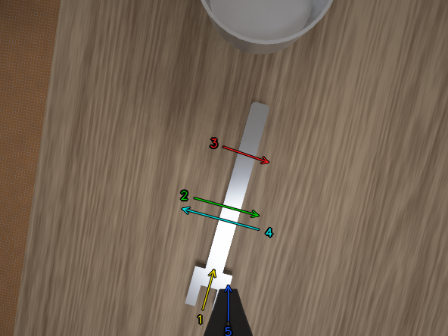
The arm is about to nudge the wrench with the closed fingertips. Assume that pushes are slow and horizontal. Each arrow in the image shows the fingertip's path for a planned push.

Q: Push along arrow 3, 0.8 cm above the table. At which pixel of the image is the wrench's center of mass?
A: [228, 217]

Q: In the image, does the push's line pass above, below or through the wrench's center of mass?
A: Above it

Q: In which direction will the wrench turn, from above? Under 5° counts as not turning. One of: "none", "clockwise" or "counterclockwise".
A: clockwise
